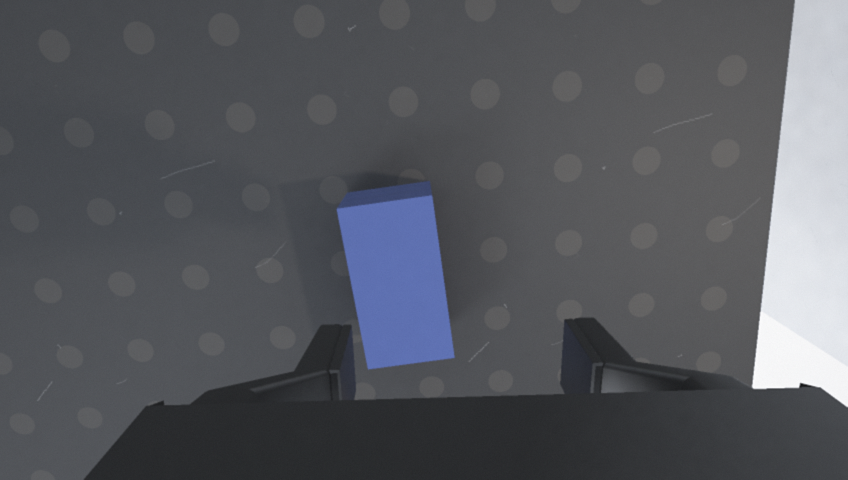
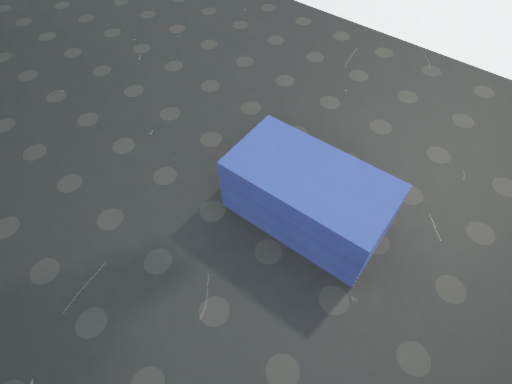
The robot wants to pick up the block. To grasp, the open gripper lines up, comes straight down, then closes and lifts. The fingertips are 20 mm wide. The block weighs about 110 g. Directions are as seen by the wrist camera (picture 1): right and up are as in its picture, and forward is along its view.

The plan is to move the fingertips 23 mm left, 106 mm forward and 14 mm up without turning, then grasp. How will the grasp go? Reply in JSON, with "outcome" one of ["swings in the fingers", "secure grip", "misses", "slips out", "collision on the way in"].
{"outcome": "secure grip"}
